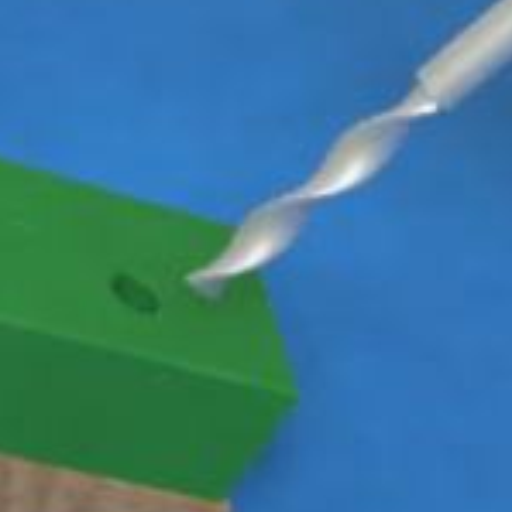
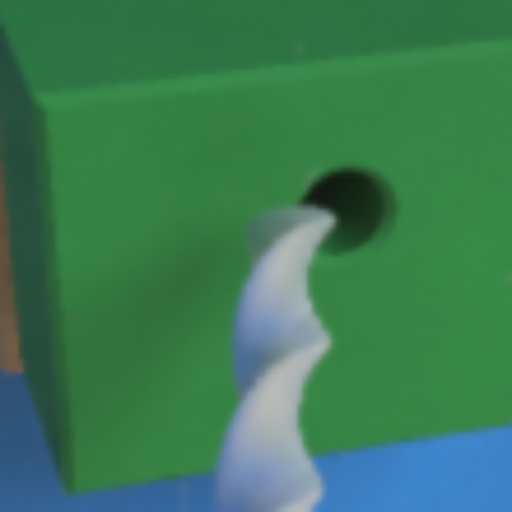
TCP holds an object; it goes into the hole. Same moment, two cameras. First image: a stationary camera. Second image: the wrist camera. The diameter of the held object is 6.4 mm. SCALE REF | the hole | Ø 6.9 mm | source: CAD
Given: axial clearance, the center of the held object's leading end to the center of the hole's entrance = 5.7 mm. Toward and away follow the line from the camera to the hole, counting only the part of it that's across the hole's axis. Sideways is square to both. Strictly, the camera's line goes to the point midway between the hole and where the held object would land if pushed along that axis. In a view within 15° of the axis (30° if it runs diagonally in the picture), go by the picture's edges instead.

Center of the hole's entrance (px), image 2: (343, 217)
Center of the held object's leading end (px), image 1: (201, 287)
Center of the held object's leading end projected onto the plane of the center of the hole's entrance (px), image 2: (269, 189)
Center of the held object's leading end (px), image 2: (290, 225)
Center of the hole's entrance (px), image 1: (138, 291)
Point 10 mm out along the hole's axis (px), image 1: (174, 236)
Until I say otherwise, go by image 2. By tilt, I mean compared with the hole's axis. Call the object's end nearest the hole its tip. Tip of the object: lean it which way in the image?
Left
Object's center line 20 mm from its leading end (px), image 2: (277, 380)
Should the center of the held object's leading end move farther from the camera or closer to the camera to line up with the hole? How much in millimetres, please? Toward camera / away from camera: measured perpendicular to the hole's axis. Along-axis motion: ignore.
5.5 mm farther
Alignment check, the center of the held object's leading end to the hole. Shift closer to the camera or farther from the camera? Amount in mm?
5.5 mm farther
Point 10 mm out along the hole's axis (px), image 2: (384, 281)
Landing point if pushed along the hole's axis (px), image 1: (180, 318)
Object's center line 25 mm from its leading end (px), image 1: (344, 166)
